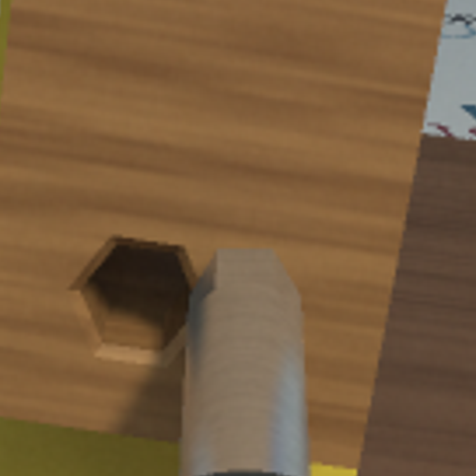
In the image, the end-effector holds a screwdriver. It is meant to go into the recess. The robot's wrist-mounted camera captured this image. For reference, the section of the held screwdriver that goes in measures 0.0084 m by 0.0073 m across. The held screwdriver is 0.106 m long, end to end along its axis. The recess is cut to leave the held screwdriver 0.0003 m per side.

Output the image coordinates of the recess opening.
x=139, y=302
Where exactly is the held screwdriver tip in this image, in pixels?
x=245, y=294
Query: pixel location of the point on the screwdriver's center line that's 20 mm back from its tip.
x=245, y=386
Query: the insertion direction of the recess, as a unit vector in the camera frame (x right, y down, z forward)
[0.00, -0.48, 0.88]
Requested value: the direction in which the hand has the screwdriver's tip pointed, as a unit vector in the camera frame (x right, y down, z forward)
[0.00, -0.48, 0.88]
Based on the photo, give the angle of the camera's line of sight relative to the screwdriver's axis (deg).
18
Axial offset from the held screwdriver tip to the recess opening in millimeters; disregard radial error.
1.1 mm
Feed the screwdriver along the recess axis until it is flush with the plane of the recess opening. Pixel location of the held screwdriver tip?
x=245, y=289
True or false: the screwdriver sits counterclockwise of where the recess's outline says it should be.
True.
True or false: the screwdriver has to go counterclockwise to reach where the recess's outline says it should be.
False.
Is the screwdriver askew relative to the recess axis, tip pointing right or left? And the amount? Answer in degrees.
0 degrees
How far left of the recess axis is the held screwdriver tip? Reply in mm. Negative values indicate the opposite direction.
-7.9
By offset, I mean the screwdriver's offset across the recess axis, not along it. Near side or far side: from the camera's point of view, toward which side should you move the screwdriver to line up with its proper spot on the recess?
Far side
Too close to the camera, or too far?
Too close.
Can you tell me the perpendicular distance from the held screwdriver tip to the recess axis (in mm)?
8.1
